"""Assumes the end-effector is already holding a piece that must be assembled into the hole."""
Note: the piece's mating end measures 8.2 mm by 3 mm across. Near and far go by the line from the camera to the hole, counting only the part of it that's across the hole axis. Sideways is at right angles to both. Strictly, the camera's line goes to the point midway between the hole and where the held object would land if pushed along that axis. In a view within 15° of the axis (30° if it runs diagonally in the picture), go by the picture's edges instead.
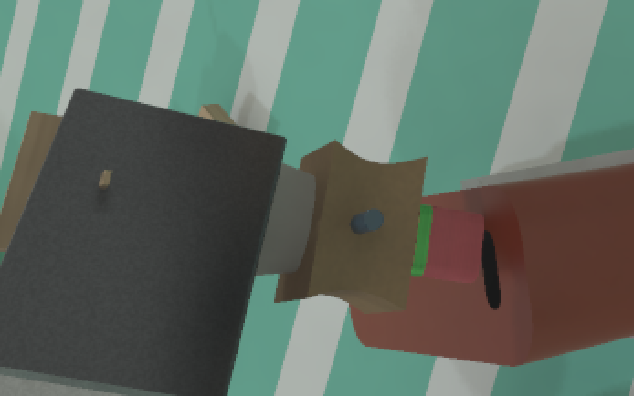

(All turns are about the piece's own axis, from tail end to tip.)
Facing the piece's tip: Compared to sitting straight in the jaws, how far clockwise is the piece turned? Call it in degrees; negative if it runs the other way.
-22.1
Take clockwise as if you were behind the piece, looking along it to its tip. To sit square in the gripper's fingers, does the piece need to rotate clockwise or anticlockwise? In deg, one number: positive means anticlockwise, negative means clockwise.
22.1
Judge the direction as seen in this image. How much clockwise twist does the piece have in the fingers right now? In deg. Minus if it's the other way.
22.1
